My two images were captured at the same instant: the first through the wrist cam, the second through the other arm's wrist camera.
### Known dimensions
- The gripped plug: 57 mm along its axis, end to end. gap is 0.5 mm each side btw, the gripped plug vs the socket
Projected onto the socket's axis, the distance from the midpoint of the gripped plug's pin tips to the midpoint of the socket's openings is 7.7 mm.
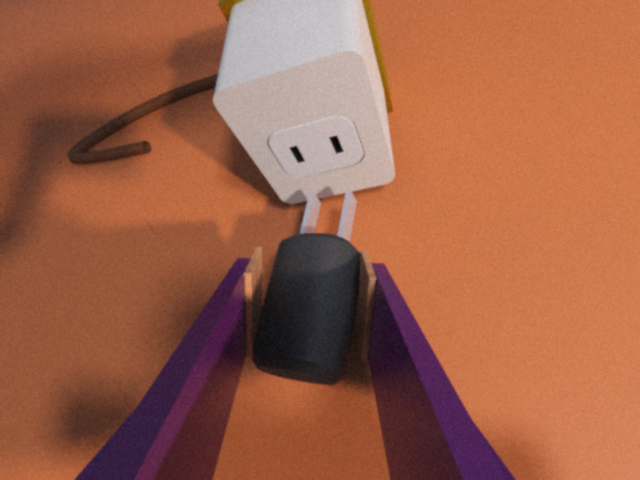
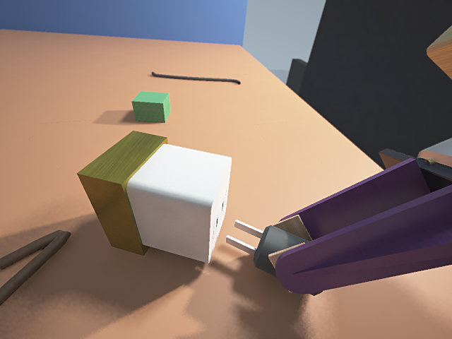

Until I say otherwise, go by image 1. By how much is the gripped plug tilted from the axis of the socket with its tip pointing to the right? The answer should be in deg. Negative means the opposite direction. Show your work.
Tip at (333, 195)
50 mm back along its center line: (300, 350)
If it were straight, that would be at (337, 350)
The difference has a component of 37.0 px to the left
At about 3.8 px/mm, that's 37.0 / 3.8 = 9.7 mm
Its back end leans asin(9.7 / 50) = 11° that way, so its tip points to the right
Final answer: +11
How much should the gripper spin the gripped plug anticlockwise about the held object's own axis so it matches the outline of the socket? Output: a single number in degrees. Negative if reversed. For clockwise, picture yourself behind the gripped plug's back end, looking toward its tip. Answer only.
-3
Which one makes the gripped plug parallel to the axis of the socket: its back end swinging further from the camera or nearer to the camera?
Nearer
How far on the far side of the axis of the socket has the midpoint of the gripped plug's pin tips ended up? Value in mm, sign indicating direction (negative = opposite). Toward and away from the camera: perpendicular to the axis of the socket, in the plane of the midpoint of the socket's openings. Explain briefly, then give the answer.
Image 1: tip at (333, 195), socket at (316, 149)
Image 2: tip at (230, 230), socket at (219, 213)
Let g be the gap along the axis, d the offset away from image 1's camera, and s the offset to the right in image 1
s ≈ 5.0 mm
In image 1 it looks 14.6 mm out along the axis: 0.72 g + 0.7 d - 0.02 s = 14.6
In image 2 it looks 9.0 mm out along the axis: 0.99 g + 0.07 d + 0.1 s = 9.0
Solving: g = 7.7 mm, d = 13.1 mm
Final answer: +13.1
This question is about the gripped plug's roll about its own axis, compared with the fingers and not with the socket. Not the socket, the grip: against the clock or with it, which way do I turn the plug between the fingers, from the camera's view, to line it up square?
with
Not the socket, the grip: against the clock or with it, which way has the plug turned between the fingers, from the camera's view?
against
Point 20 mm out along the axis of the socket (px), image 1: (316, 202)
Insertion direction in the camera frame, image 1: [-0.01, -0.86, 0.52]
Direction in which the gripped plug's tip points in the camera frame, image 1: [0.19, -0.88, 0.44]
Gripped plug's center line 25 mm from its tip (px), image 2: (269, 248)
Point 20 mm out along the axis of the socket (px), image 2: (253, 222)
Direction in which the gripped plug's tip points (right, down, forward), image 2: [-0.90, -0.33, 0.29]
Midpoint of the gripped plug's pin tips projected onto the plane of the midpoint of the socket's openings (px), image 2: (218, 227)
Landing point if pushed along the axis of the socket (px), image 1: (332, 177)
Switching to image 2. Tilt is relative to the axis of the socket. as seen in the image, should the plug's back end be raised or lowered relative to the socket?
it should be raised.
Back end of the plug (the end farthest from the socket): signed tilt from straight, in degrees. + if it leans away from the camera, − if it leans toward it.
-7°
